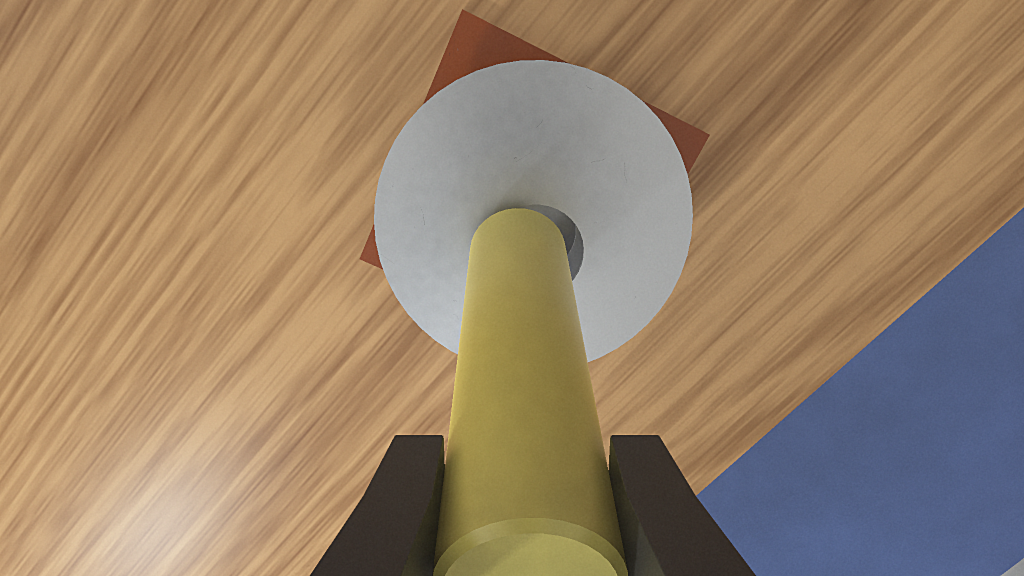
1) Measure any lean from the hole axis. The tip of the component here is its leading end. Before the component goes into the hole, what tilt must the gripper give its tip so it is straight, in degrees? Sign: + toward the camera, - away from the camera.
-10°
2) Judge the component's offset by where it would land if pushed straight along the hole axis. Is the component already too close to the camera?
Yes
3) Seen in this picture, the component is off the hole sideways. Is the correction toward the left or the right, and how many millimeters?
Toward the right, 6.0 mm
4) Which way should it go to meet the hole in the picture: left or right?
Right
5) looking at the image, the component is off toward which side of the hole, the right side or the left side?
the left side
